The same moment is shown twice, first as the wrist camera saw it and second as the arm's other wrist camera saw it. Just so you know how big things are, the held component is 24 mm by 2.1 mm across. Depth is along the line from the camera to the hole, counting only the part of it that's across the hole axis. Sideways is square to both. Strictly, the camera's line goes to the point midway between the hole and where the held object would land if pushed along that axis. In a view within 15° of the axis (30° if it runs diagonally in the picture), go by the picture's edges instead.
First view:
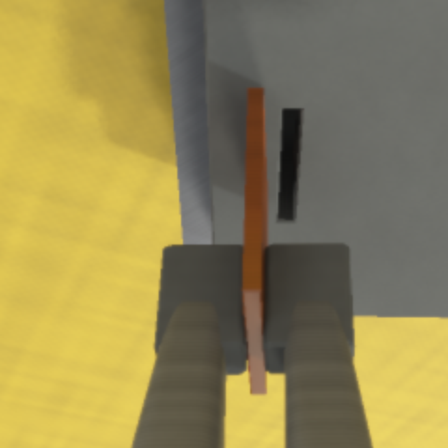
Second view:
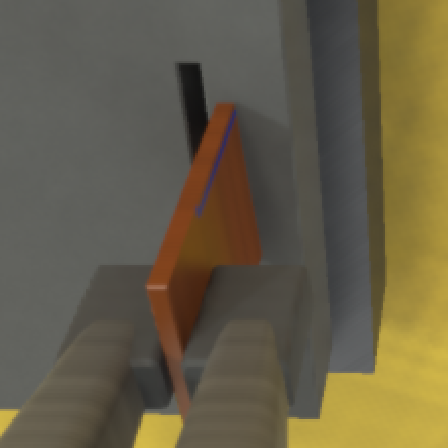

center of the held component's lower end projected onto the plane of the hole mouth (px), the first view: [258, 147]
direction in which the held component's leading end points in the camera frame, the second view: [0.00, -0.60, 0.80]
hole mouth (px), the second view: [201, 149]

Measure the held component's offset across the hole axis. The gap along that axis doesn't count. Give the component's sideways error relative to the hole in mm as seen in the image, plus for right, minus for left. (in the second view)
+5.7 mm

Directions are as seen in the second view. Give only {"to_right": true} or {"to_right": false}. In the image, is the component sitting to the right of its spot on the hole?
{"to_right": true}
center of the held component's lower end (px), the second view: [240, 181]
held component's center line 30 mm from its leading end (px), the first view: [255, 333]
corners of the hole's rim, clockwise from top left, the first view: [282, 109], [301, 110], [293, 221], [277, 221]
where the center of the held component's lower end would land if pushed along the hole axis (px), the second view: [240, 180]

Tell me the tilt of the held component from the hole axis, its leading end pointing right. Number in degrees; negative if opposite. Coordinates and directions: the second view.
0
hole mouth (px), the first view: [288, 169]

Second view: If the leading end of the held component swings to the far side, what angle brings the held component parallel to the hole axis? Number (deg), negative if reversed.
0
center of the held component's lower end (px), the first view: [258, 148]
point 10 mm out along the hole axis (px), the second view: [182, 200]

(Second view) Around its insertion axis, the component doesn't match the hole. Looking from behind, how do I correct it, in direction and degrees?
Clockwise by 3°
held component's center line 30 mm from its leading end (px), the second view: [183, 359]
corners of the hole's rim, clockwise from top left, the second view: [177, 64], [199, 65], [223, 226], [203, 225]

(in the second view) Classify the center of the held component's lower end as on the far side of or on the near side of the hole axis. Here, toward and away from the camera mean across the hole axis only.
far side
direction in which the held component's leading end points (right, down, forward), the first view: [0.00, -0.78, 0.62]
